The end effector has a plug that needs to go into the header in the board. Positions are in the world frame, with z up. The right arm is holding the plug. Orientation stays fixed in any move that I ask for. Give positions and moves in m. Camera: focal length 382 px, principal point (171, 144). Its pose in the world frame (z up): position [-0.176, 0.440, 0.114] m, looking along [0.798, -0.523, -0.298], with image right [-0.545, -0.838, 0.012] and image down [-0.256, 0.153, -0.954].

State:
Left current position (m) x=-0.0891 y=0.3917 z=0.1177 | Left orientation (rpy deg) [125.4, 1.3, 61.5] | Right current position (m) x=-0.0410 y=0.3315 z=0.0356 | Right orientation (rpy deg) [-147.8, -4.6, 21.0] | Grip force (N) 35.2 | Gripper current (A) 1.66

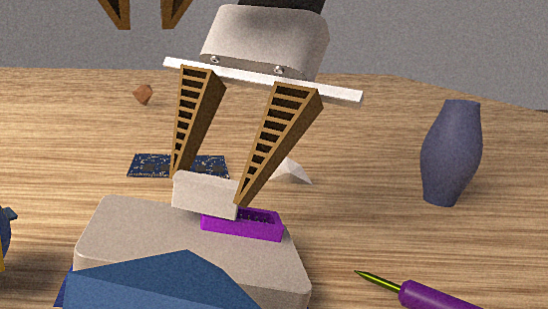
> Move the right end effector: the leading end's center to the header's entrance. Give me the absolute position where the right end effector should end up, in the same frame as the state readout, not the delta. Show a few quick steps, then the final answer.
Now at x=-0.0410 y=0.3315 z=0.0356
Move by x=-0.0090 y=-0.0172 z=-0.0034
x: -0.0410 - 0.0090 = -0.0500
y: 0.3315 - 0.0172 = 0.3143
z: 0.0356 - 0.0034 = 0.0322
Answer: x=-0.0500 y=0.3143 z=0.0322
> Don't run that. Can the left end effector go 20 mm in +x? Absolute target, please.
x=-0.0691 y=0.3917 z=0.1177
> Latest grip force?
35.2 N
